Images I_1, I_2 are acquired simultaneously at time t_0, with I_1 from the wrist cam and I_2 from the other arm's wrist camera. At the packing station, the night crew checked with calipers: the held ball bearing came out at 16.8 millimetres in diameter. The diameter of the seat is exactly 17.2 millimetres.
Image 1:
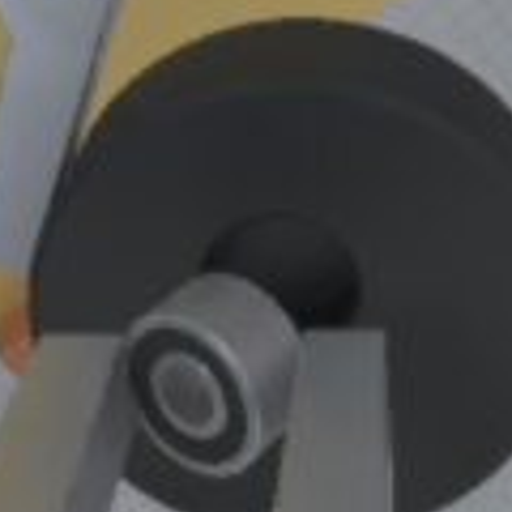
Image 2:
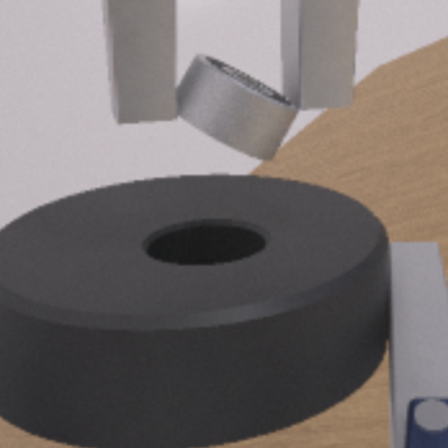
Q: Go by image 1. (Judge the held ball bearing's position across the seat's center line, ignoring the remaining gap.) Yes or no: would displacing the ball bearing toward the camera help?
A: No
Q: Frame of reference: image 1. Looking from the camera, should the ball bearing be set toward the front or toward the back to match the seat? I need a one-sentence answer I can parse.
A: It should be set toward the back.
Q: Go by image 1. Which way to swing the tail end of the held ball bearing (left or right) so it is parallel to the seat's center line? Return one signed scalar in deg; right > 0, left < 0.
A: 29
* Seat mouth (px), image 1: (277, 289)
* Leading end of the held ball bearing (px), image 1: (240, 351)
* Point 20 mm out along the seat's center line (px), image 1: (252, 408)
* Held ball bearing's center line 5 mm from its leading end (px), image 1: (207, 379)
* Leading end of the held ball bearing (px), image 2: (220, 131)
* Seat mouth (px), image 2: (207, 240)
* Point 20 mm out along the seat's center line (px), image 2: (206, 104)
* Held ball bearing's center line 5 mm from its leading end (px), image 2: (238, 99)
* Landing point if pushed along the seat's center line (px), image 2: (220, 250)
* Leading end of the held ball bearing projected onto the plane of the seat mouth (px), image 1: (263, 255)
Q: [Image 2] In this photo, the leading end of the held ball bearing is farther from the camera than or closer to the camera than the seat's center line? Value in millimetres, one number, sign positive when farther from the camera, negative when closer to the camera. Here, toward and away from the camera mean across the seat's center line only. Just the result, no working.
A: -4
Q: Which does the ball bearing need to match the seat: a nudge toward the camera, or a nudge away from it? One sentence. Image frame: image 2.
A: It needs a nudge away from the camera.
